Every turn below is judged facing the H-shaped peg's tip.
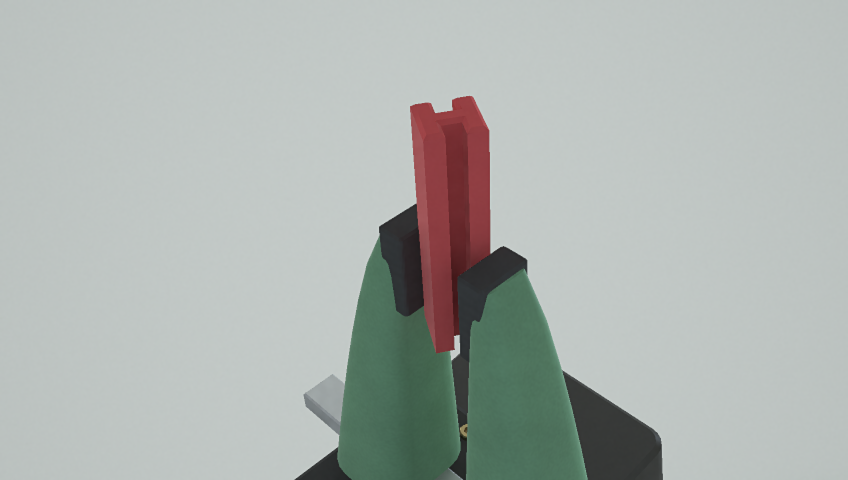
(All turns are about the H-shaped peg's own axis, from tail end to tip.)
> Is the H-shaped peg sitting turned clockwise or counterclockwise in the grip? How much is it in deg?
31.8° clockwise
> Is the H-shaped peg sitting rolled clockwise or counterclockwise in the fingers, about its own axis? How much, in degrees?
31.8° clockwise
